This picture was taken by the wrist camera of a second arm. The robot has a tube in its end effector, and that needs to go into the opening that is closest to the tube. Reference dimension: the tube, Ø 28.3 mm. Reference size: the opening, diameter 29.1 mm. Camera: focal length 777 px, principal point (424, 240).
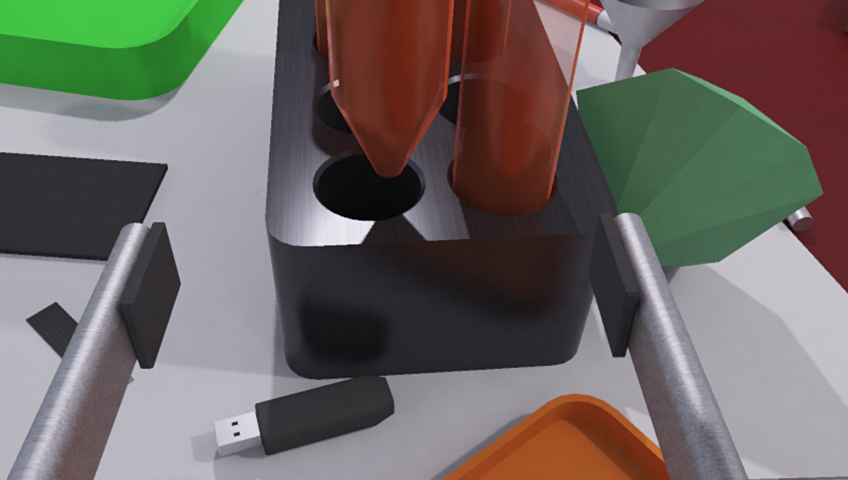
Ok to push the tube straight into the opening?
No. Move the tube 5.2 mm left and 5.8 mm farther from the camera. Then guide it straight in.
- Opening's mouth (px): (369, 182)
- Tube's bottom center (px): (388, 168)
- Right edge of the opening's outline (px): (421, 182)
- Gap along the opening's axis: 9.8 mm
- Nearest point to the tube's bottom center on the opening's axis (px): (368, 155)
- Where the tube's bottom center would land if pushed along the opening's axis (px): (388, 196)
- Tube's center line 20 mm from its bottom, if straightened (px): (389, 106)
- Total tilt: 0 degrees
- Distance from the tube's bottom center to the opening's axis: 7.9 mm
